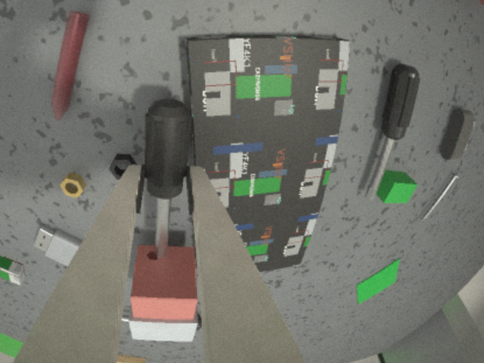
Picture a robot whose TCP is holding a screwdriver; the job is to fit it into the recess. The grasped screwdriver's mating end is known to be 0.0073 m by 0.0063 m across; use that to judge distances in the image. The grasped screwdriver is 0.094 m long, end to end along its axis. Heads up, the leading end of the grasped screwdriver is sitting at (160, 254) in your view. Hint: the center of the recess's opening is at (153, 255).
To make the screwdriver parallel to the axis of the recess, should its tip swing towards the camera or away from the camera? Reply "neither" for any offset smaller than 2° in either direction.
neither
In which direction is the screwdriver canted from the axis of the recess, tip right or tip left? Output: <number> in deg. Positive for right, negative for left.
-1
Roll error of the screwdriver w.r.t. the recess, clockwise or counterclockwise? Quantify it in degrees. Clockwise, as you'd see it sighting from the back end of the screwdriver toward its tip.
Can't tell exactly from this view: somewhere between 8° clockwise and 22° counterclockwise. A closer look or another angle would help.
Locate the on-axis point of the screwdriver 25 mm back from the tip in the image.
(162, 225)
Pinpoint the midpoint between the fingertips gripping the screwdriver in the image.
(165, 169)
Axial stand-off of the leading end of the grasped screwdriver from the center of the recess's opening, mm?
1.4 mm
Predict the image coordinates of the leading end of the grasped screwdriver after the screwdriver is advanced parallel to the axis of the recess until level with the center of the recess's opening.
(160, 255)
